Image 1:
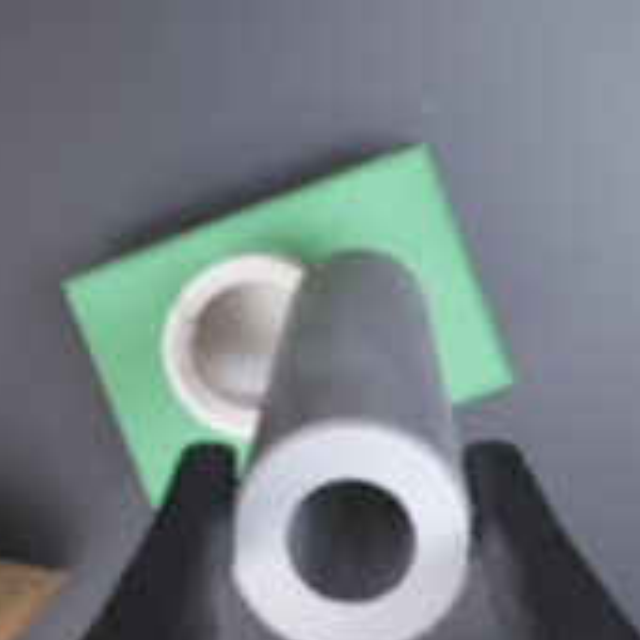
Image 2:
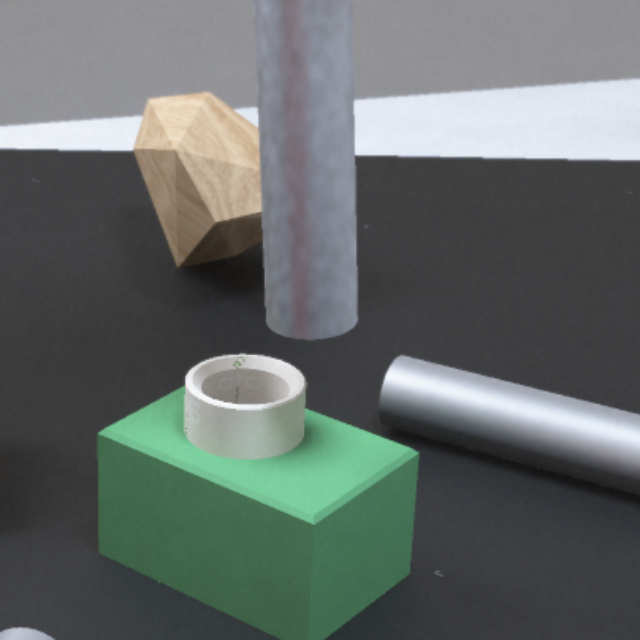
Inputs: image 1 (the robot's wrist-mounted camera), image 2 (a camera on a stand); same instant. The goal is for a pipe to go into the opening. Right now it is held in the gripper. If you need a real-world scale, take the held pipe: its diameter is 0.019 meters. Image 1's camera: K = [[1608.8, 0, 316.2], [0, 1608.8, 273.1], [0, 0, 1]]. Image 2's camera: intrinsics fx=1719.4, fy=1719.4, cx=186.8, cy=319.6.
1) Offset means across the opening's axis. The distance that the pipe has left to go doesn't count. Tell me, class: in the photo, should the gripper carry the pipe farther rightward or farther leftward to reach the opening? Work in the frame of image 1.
It should carry it farther leftward.
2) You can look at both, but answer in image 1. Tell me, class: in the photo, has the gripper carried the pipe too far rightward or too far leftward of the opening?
It has carried it too far rightward.
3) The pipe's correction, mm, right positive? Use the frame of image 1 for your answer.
-14.6 mm
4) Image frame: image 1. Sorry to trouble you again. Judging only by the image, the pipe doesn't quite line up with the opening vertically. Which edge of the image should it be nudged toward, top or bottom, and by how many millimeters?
Bottom, 6.6 mm
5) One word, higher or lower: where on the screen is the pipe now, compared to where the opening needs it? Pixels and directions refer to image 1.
higher
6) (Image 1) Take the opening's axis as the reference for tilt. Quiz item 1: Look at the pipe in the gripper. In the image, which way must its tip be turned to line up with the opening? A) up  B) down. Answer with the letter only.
B
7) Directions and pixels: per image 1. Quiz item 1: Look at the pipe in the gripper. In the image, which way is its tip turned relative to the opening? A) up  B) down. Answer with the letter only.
A
